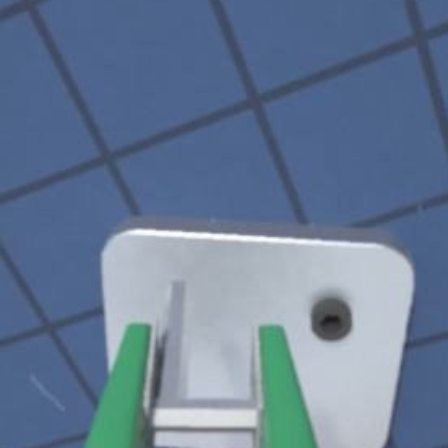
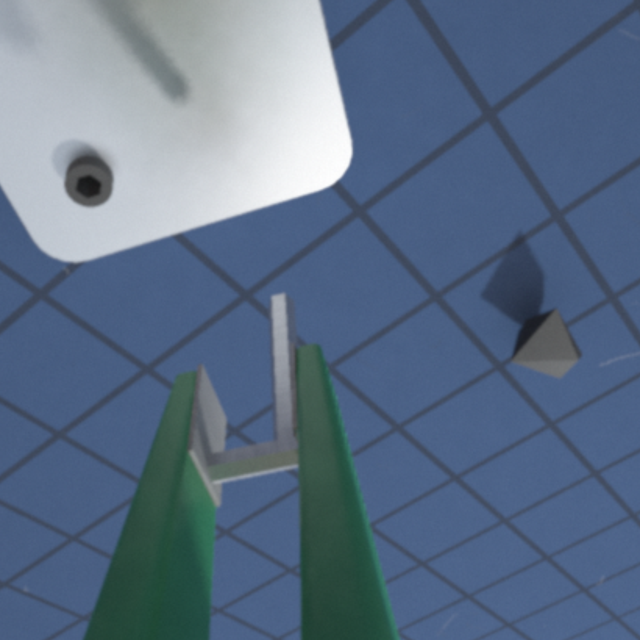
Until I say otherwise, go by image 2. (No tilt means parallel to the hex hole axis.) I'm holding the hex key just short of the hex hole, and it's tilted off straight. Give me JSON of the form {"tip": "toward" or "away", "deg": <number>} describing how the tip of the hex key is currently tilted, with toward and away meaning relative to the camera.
{"tip": "toward", "deg": 2}
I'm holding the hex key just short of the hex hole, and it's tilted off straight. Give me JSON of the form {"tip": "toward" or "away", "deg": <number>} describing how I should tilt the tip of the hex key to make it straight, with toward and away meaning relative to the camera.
{"tip": "away", "deg": 2}
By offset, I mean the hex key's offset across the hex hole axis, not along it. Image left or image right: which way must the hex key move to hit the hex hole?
Image left
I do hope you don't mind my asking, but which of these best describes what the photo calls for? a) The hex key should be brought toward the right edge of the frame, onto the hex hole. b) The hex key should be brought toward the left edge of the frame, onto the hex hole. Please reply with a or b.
b
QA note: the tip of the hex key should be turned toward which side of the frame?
Left
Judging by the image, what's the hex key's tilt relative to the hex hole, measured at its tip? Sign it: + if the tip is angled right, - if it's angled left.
5°
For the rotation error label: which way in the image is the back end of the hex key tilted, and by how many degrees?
Left, 5°
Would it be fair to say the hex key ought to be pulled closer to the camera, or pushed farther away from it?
pulled
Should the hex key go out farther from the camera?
No
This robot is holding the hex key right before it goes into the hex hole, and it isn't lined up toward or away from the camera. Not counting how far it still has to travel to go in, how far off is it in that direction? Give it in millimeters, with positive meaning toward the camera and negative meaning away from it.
-11.7 mm
